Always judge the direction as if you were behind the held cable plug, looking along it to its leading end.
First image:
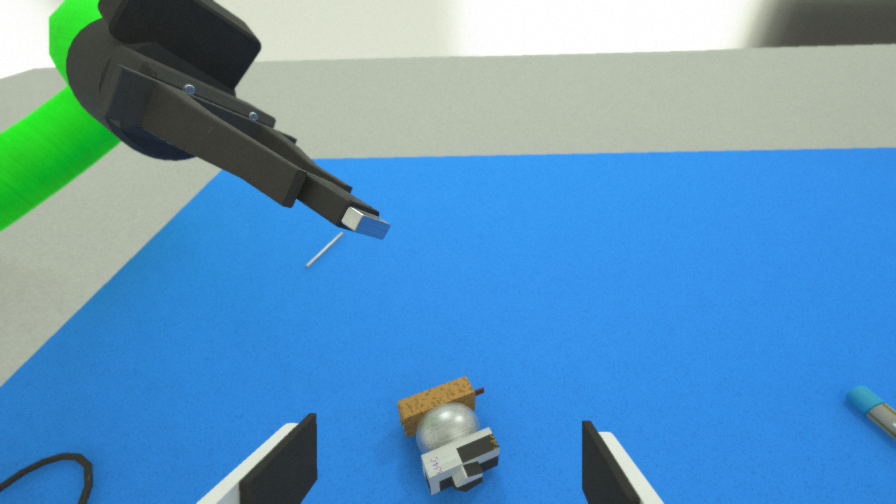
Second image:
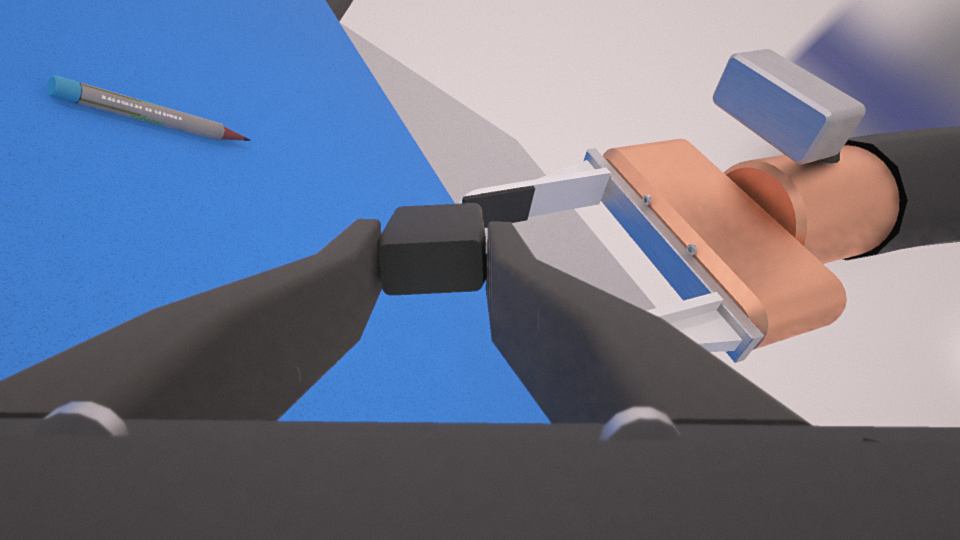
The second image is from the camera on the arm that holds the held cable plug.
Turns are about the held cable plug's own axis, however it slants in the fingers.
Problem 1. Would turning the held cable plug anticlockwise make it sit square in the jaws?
no
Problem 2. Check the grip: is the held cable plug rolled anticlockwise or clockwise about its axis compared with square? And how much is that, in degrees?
4° anticlockwise
